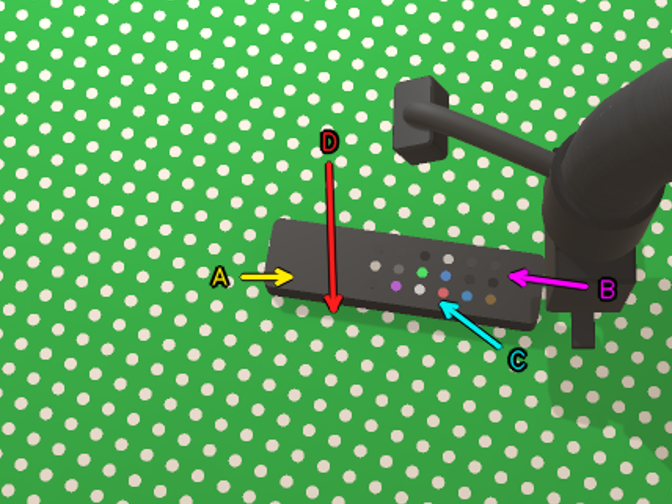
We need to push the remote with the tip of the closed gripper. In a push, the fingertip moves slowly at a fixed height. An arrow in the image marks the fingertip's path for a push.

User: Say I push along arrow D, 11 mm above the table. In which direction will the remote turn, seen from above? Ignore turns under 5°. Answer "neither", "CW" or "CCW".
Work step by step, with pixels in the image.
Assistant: The push goes from (329, 164) to (333, 309).
In the image, it goes mostly down.
The center of mass is at (404, 275).
The push's line passes left of the center of mass.
Pushing down, left of the center of mass, turns it counterclockwise.
Answer: CCW
